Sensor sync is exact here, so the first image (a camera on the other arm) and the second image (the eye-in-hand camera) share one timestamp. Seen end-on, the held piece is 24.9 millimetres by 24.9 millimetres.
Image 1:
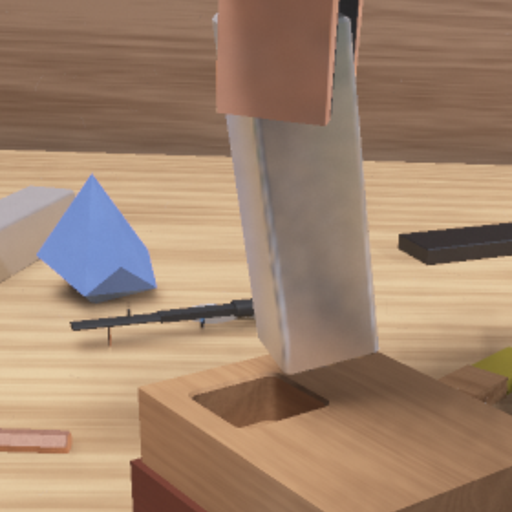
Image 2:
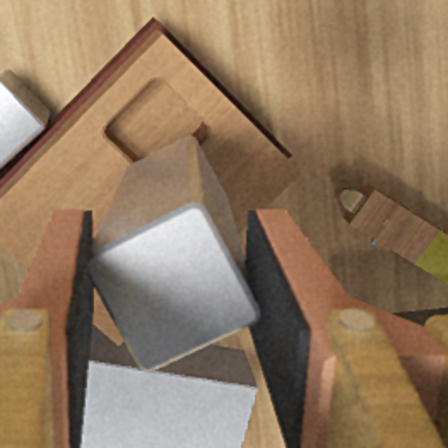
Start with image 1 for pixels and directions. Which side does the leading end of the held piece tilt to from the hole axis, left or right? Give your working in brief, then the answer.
Leading end at (317, 345)
50 mm back along its center line: (295, 154)
If it were straight, that would be at (320, 147)
The difference has a component of 25.5 px left
At about 4.32 px/mm, that's 25.5 / 4.32 = 5.9 mm
Its rear end leans asin(5.9 / 50) = 7° that way, so its leading end points right
Answer: right

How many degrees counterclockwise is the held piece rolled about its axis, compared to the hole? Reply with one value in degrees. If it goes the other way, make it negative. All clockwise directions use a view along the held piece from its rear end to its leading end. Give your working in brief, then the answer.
Across its leading end, its midline runs from (274, 356) to (360, 334)
Matched to the hole, that would run from (280, 361) to (353, 330)
So it's rolled about 17° clockwise
Answer: -17

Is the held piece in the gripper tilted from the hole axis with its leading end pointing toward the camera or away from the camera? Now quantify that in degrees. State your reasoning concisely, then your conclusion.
If it were straight, the held piece would be seen about 69° from end-on
It's seen about 63° from end-on
Its rear end leans 69 - 63 = 6° toward the camera, so its leading end points away from the camera
Answer: away, 6 degrees

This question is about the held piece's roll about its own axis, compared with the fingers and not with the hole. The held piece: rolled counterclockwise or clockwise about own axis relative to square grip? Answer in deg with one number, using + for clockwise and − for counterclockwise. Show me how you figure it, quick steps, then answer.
Across its leading end, its midline runs from (274, 356) to (360, 334)
Square in the fingers, that would run from (272, 346) to (363, 344)
So it's rolled about 28° counterclockwise
Answer: -28

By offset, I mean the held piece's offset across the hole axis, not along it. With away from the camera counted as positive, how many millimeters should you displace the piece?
-2.4 mm

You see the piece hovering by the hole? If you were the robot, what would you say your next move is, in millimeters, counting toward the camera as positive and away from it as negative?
+2.4 mm

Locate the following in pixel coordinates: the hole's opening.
(258, 398)

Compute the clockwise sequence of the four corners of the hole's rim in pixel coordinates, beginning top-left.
(187, 393), (272, 371), (330, 403), (243, 429)

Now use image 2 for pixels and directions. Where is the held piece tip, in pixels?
(175, 185)

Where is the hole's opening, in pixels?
(156, 131)

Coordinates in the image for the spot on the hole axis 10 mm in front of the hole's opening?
(159, 139)

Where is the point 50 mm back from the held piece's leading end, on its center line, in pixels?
(173, 236)

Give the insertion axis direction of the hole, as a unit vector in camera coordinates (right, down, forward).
[-0.04, -0.20, 0.98]

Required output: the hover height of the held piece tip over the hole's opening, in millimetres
13.5 mm

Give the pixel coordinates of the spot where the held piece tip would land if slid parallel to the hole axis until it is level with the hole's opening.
(171, 172)

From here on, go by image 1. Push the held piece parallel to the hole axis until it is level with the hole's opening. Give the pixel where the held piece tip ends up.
(317, 394)

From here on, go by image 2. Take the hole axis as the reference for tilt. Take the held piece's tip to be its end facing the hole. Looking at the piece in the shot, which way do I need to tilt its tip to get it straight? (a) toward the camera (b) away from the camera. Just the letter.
a

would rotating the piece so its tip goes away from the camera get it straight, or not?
no

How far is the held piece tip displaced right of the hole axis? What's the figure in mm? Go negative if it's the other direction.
0.2

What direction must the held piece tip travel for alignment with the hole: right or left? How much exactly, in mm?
left, 0.2 mm
